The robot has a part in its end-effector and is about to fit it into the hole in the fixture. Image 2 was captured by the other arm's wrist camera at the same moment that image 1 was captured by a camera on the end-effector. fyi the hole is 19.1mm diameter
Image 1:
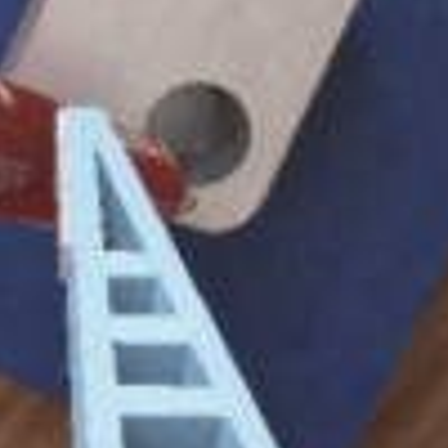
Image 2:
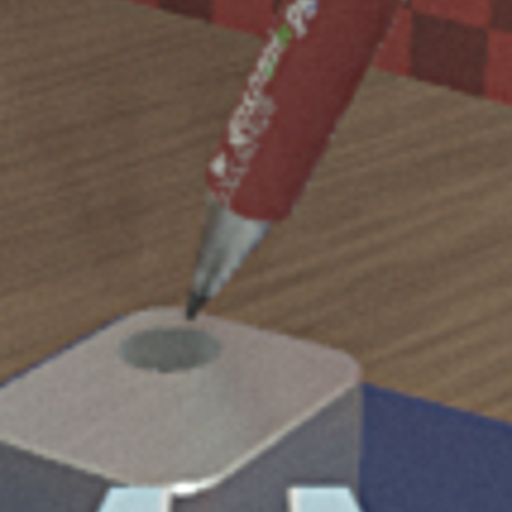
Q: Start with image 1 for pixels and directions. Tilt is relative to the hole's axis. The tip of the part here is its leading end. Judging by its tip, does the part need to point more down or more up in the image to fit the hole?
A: up
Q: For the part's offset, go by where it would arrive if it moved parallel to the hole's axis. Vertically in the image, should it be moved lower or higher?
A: Higher
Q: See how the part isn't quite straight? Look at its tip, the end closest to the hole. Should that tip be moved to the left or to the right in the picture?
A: Left
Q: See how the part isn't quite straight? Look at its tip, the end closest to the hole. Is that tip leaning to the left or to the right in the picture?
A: Right
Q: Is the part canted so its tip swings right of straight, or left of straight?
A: Right
